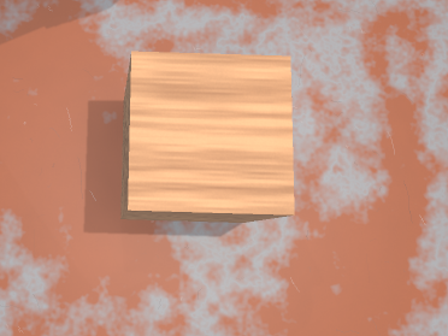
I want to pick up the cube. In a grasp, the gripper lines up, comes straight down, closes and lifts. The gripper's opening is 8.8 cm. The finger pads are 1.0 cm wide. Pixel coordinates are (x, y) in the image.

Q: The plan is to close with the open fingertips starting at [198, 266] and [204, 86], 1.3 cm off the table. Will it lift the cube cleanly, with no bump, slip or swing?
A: Yes
